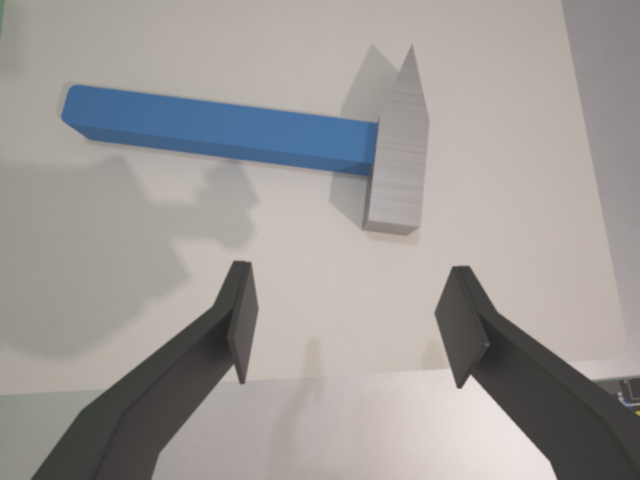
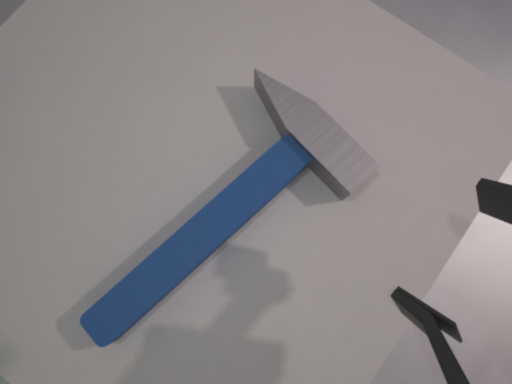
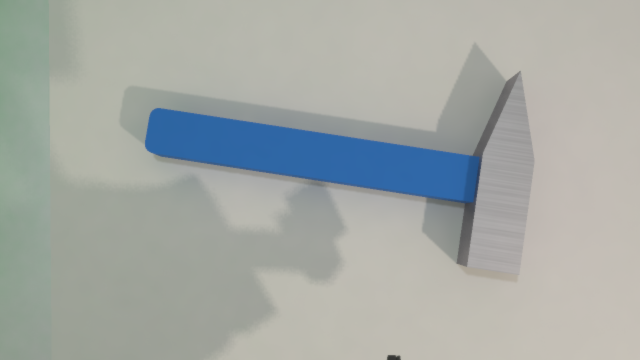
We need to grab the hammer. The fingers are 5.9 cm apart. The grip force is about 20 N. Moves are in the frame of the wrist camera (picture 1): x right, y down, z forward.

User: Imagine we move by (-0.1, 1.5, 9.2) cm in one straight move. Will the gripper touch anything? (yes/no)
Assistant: no

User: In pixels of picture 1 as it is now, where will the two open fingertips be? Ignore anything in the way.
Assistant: (284, 290) and (384, 292)

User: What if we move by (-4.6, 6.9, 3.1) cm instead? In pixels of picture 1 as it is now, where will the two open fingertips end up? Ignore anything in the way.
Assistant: (157, 443) and (301, 446)

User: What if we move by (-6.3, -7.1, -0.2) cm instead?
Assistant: (50, 57) and (242, 62)
